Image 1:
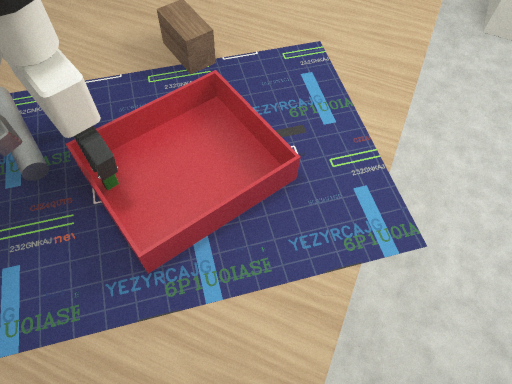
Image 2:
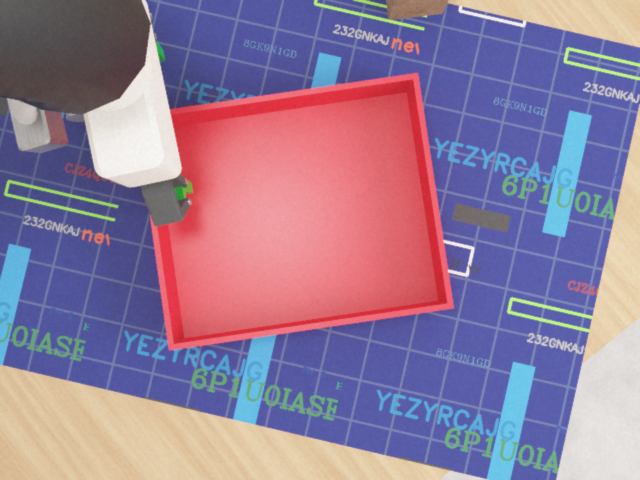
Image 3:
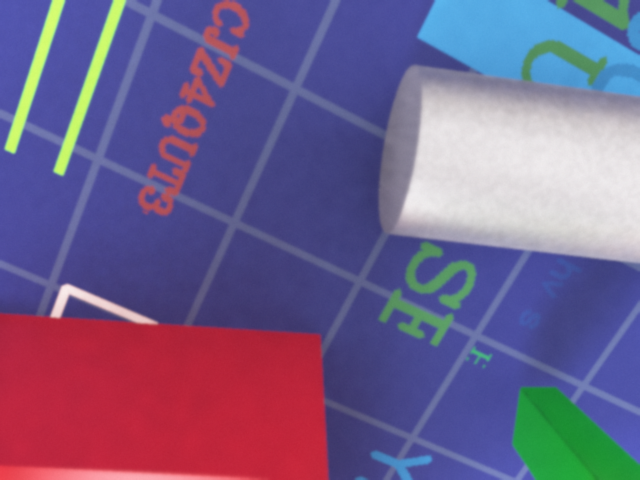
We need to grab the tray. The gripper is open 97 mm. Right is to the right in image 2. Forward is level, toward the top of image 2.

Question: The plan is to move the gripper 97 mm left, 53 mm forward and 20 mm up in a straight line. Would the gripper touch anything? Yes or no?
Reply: Yes
